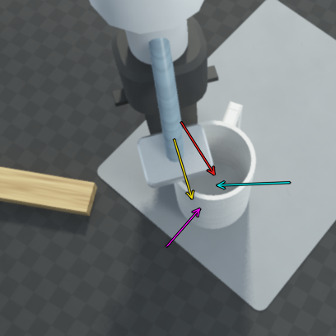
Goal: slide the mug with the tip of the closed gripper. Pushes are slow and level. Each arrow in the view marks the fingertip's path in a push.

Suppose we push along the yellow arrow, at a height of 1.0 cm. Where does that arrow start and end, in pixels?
From (174, 139) to (191, 198)

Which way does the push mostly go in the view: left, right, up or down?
down

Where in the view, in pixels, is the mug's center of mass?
(215, 174)

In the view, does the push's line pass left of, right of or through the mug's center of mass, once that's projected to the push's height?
Left of it

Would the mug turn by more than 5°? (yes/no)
yes
